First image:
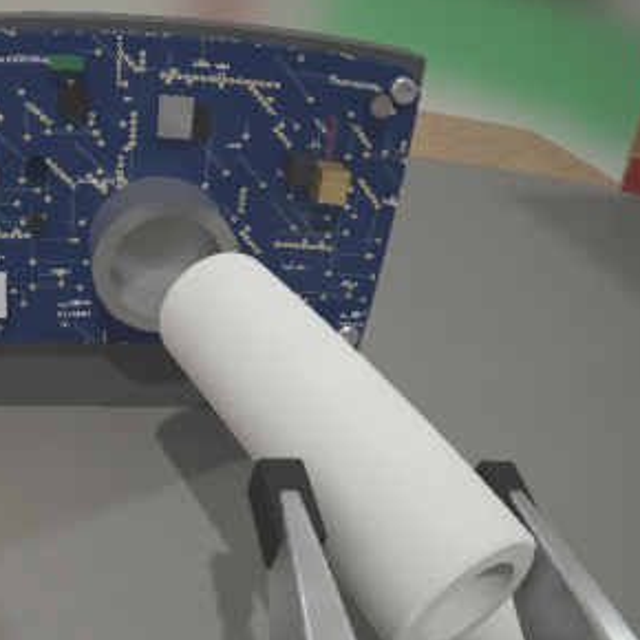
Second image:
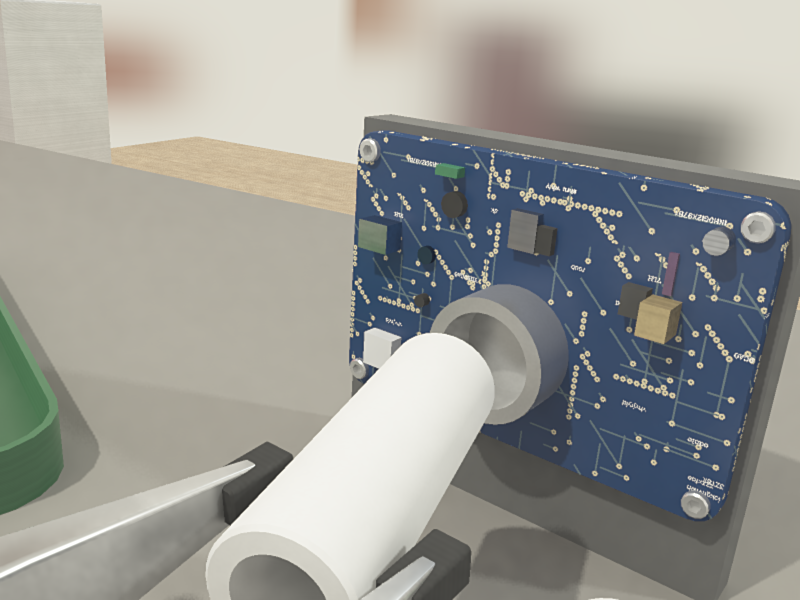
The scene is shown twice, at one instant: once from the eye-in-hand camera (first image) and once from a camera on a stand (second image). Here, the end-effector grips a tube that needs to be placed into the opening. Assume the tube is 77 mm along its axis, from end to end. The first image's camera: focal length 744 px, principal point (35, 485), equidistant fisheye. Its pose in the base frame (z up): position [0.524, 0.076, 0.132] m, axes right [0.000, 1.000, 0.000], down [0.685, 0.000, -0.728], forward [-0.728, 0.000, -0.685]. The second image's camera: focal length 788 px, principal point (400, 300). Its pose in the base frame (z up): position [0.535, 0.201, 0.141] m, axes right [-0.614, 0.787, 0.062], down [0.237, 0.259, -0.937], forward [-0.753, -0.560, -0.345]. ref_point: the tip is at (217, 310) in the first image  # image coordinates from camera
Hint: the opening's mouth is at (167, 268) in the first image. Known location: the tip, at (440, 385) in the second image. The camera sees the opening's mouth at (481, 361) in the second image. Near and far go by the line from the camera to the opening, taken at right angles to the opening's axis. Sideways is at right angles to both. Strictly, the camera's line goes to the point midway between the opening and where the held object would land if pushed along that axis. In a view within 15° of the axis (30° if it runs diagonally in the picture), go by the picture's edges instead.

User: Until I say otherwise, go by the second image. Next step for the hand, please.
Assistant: Tilt the tube's tail end 12 degrees up in the image and 13 degrees farther from the camera, pivoting on its tip. Move the tube 7.3 mm farther from the camera. Then slide it straight in.
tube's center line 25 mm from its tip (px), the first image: (284, 382)
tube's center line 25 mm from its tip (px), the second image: (402, 435)
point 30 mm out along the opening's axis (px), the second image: (412, 399)
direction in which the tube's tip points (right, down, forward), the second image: [0.35, -0.32, 0.88]
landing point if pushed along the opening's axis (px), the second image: (501, 351)
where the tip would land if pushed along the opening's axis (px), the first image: (193, 251)
